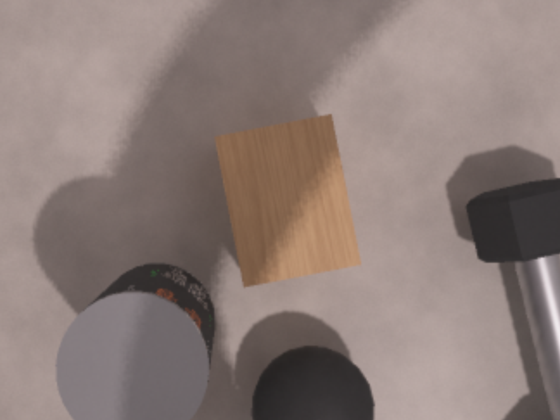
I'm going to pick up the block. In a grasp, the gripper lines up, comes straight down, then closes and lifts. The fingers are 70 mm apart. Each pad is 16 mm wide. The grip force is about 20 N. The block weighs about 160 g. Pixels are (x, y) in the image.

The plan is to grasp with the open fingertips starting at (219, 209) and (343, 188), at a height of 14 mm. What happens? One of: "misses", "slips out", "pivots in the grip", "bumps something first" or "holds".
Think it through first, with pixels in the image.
Way in: clear.
The fingers overlap it by 43 mm from their tips.
Width at the pads: 60 mm
Once gripped, the pads press on it head-on.
Weight: about 160 g
Center of mass: (284, 198), 1 mm horizontally from the middle of where it's gripped
The pads can hold that.
Answer: holds
